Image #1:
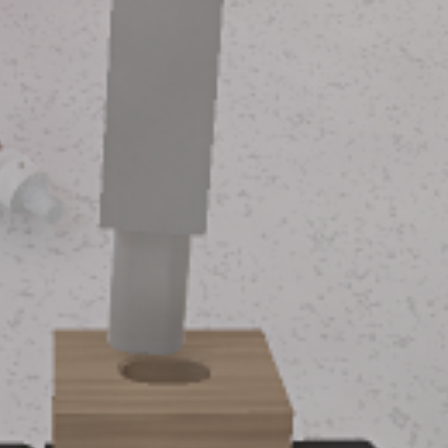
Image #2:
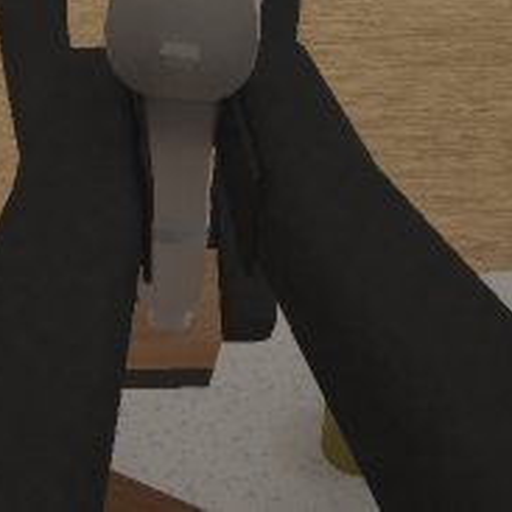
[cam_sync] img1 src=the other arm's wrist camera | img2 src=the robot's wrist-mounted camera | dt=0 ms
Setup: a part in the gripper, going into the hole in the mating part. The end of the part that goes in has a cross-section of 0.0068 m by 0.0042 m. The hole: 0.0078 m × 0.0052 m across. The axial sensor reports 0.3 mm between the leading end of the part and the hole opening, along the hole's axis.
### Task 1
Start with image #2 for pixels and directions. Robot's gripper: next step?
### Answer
Roll the part 7° anticlockwise, as seen from its back end. Shift the part 2 mm to the left and 4 mm further from the camera. Then guide it straight in.
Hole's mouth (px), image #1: (166, 368)
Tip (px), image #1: (145, 344)
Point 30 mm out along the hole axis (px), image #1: (179, 25)
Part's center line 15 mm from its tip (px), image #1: (156, 184)
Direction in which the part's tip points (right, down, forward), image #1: [-0.05, 0.97, 0.22]
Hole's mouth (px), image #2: (158, 295)
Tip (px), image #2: (168, 319)
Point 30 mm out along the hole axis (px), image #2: (168, 209)
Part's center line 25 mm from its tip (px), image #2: (172, 254)
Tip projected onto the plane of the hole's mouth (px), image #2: (168, 319)
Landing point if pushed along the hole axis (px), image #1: (144, 347)
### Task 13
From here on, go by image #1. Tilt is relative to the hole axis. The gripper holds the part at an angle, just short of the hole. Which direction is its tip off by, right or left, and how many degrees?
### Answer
Left, 2 degrees
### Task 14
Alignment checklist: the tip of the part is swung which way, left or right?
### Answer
left
